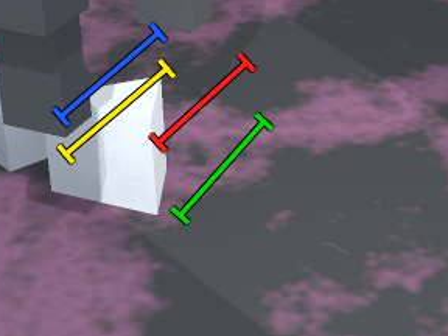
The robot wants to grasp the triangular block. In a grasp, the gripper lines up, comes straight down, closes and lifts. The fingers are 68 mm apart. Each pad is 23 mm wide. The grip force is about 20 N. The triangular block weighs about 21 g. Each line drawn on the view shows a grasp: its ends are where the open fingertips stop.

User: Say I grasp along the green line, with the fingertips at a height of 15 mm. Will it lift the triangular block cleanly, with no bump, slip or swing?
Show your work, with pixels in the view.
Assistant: Open fingertips: (180, 215) and (263, 121)
Way in: clear.
Between the pads: nothing. They close 7 mm to the side of it.
Answer: No.
